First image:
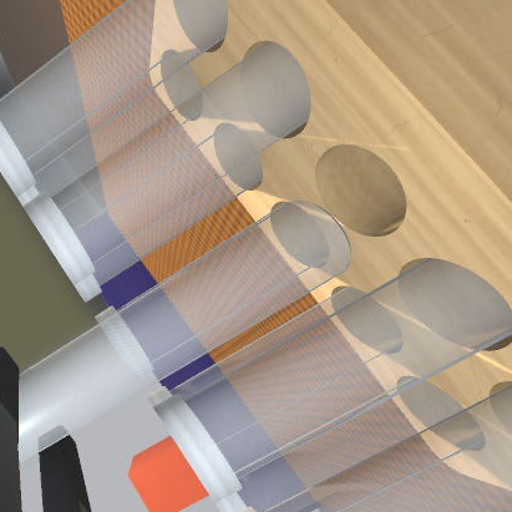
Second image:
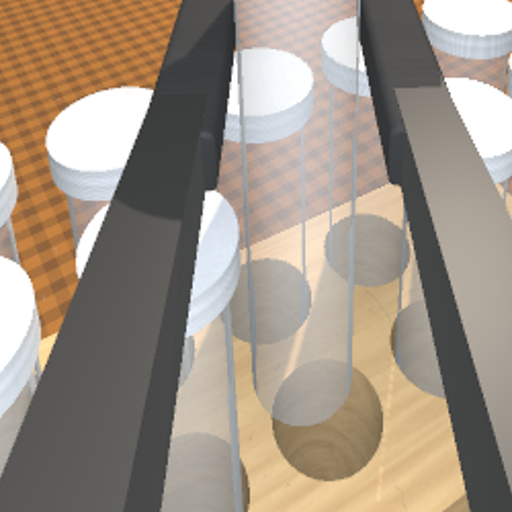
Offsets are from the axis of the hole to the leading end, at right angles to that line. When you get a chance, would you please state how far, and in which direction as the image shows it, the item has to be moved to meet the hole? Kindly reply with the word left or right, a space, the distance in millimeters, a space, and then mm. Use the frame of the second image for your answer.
right 6 mm
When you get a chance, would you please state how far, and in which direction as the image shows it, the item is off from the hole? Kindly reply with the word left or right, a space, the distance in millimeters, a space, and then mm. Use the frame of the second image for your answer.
left 6 mm
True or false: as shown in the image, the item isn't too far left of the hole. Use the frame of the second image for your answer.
False
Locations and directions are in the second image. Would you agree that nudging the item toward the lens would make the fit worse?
No
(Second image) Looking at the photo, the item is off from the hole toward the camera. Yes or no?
No
